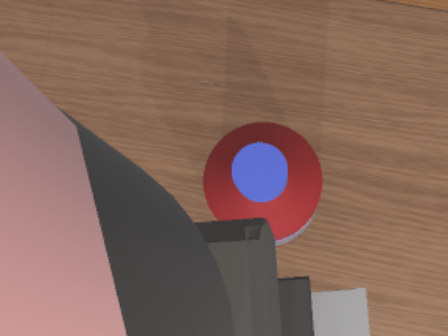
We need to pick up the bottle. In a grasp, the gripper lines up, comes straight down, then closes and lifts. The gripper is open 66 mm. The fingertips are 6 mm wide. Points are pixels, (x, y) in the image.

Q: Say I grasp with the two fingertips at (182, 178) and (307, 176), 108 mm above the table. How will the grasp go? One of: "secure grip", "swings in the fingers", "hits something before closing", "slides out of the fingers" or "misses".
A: secure grip
